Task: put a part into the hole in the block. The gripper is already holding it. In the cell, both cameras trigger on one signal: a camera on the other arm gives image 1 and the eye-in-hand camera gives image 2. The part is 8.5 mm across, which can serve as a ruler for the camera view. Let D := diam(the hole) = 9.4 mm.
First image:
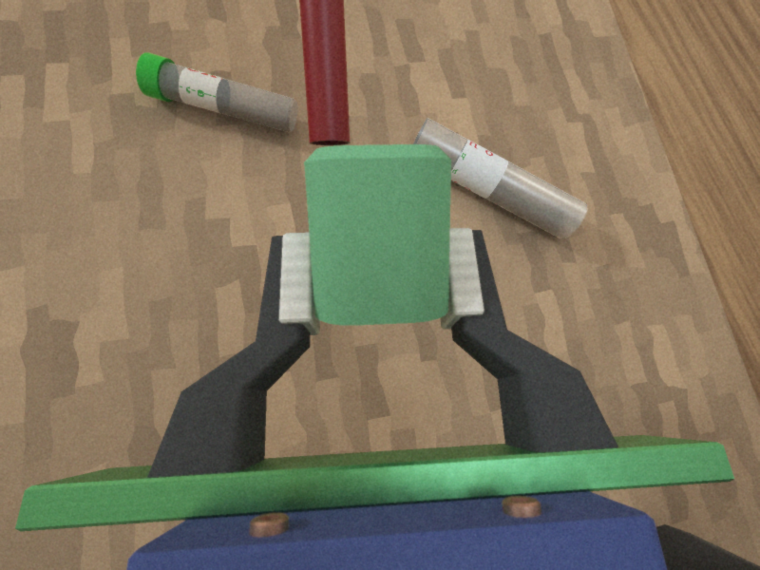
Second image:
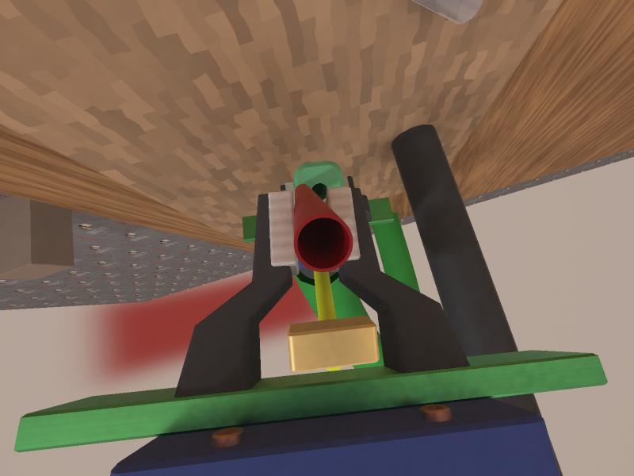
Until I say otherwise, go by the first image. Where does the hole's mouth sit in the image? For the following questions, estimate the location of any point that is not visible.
(374, 154)

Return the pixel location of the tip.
(329, 143)

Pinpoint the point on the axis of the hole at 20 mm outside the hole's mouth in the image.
(371, 47)

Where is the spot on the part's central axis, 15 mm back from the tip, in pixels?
(325, 64)

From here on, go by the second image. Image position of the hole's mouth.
(319, 191)

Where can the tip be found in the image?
(302, 191)

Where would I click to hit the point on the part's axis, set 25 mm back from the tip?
(304, 195)

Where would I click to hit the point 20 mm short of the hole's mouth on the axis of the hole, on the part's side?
(323, 194)

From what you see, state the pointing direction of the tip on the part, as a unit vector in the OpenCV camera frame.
[-0.08, -0.20, 0.98]

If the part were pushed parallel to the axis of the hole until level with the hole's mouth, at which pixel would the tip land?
(302, 191)

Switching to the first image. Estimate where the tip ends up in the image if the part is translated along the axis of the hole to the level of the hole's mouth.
(330, 155)

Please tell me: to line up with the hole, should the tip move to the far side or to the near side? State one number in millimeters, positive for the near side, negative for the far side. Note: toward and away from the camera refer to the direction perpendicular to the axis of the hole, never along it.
1.6

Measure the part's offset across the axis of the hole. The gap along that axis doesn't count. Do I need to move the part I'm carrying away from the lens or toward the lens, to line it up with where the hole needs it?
I need to move it toward the lens.

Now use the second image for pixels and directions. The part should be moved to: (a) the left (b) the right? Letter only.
b

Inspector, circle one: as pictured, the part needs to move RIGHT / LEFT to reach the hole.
Right

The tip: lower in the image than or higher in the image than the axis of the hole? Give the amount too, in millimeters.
0.2 mm higher
